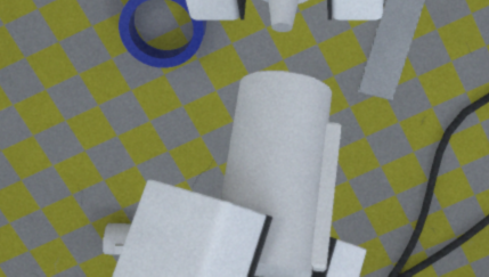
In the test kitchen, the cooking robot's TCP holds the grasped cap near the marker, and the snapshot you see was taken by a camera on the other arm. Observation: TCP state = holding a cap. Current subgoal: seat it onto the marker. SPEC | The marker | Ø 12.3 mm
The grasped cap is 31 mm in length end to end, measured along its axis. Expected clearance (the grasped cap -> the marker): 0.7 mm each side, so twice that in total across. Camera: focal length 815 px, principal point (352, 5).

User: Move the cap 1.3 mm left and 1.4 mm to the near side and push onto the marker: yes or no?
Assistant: No. Swing the cap's tail end 5° right and 3° to the near side, pivoting on its leading end. Then make that move, and push it straight on.
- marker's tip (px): (282, 27)
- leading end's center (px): (286, 86)
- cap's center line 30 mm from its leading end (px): (261, 263)
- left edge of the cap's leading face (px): (240, 81)
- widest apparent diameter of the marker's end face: 20 px
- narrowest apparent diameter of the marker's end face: 9 px
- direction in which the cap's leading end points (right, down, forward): [0.09, -0.90, 0.43]
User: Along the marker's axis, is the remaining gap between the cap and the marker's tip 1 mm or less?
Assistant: no
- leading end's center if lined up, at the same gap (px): (279, 83)
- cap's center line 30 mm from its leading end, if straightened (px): (278, 262)
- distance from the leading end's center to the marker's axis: 1.9 mm
